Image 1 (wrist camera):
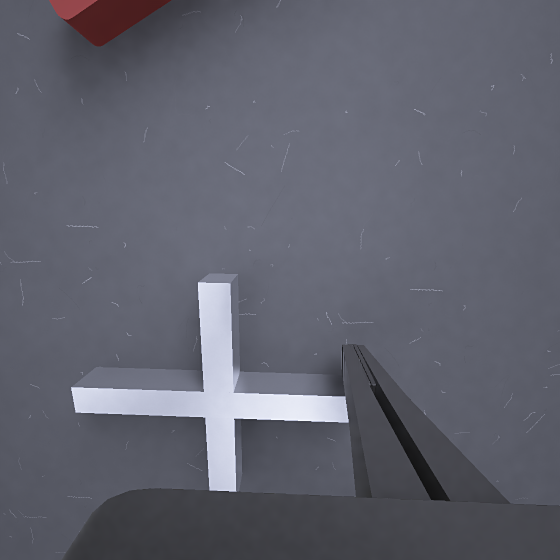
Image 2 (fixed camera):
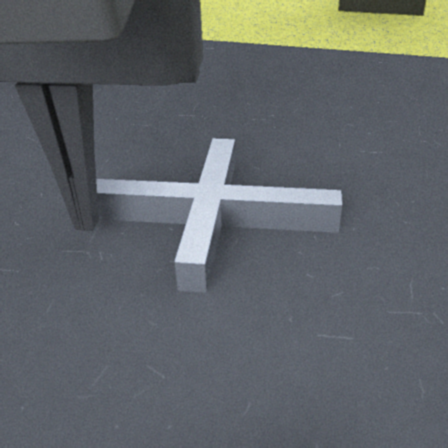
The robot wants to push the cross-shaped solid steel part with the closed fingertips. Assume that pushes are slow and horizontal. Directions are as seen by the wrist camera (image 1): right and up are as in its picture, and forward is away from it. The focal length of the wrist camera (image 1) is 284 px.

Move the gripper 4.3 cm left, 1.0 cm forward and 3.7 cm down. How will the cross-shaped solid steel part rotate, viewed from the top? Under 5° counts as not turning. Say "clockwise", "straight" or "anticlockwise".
clockwise

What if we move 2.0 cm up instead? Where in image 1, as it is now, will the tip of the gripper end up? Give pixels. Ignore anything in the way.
(351, 311)

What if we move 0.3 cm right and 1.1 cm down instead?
(358, 375)
